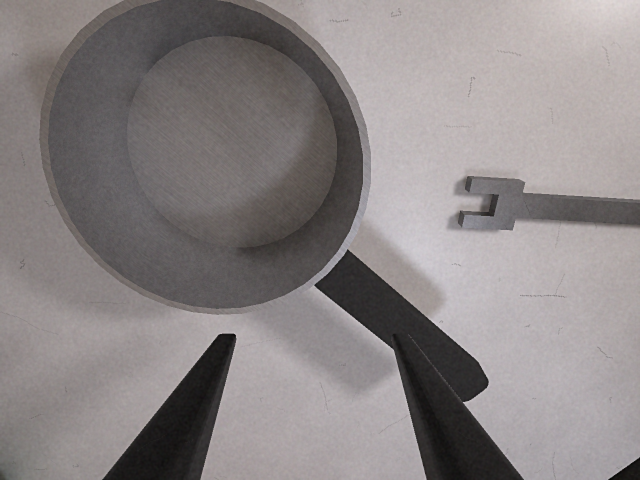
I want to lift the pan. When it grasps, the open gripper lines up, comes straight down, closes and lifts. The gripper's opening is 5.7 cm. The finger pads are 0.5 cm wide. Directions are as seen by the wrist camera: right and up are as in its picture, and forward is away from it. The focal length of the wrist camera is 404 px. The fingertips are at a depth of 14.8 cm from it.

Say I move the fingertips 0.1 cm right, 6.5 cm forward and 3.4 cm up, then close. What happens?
It swings in the fingers, since they grip too far from its center of mass.
